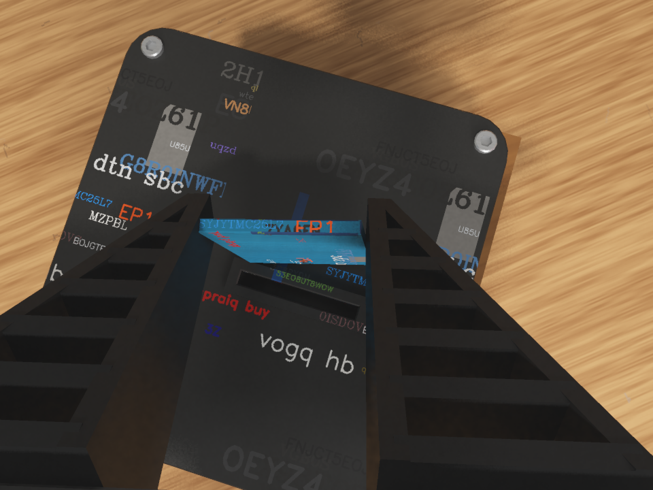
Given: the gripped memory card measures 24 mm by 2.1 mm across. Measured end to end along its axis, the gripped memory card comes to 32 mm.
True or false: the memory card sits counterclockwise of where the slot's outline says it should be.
True.
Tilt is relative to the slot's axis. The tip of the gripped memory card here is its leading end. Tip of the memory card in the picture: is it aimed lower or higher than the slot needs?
lower
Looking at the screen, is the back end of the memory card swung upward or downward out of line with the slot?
upward
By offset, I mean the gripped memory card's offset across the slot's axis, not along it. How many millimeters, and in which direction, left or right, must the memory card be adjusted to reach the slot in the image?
2.6 mm, left
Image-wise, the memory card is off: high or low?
High
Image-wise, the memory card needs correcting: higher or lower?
Lower
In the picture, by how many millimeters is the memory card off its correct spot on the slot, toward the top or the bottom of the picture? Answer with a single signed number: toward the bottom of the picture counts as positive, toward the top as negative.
-7.1 mm
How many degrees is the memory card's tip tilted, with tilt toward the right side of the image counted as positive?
4.7°
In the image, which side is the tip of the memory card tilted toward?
Right
